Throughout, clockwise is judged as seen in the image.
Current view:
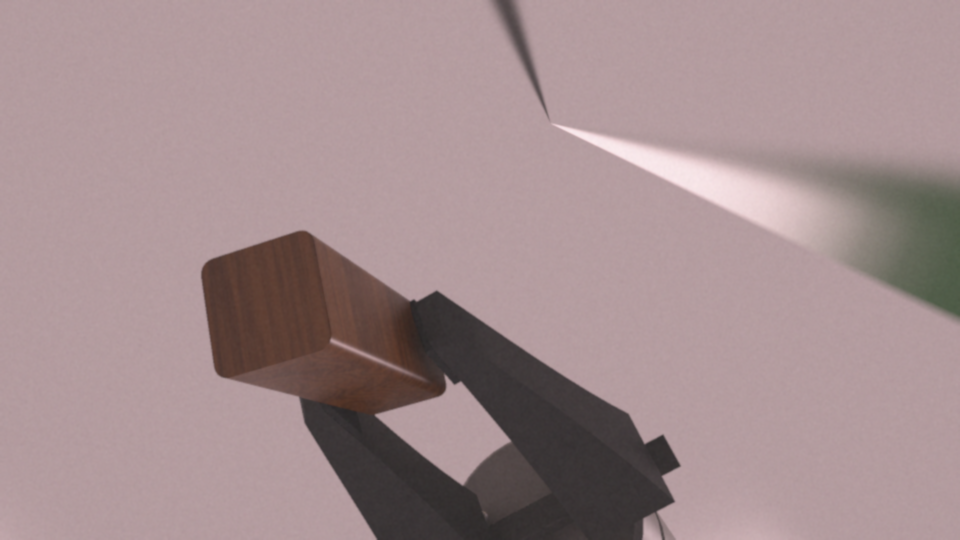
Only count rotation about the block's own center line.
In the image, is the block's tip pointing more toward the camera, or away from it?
Toward

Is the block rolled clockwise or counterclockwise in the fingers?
Clockwise

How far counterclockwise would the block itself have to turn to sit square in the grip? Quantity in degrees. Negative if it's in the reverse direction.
+13
